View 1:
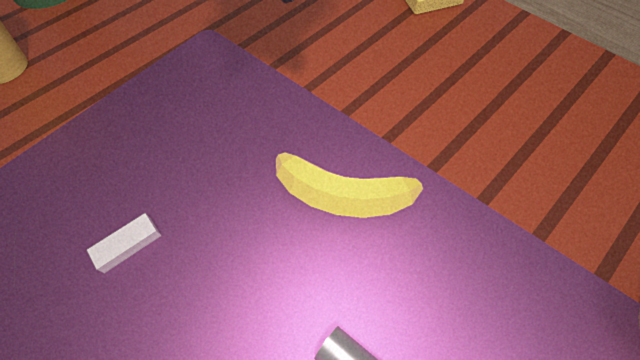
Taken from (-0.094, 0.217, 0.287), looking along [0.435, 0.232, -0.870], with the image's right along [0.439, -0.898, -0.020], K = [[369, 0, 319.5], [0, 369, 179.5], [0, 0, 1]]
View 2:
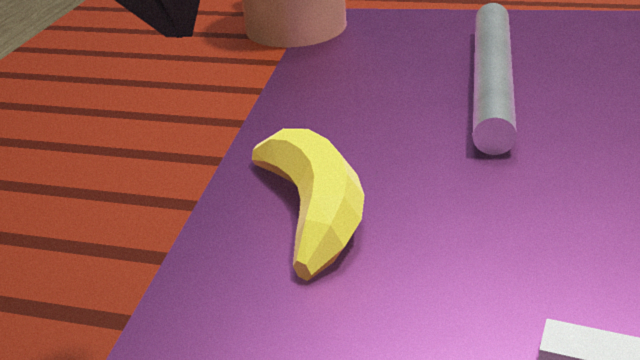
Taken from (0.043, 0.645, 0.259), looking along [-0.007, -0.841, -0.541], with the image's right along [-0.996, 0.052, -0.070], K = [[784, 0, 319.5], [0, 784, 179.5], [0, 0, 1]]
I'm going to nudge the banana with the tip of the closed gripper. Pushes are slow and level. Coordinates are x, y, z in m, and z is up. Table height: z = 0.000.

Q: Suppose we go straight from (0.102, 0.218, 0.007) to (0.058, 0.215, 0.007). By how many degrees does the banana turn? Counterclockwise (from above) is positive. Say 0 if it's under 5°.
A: -19
